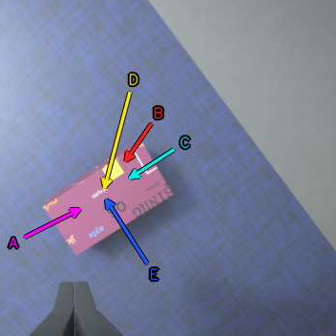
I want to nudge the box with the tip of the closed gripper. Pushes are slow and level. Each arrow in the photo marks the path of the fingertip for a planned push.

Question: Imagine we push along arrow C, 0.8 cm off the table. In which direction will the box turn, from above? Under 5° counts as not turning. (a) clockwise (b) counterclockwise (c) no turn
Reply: c
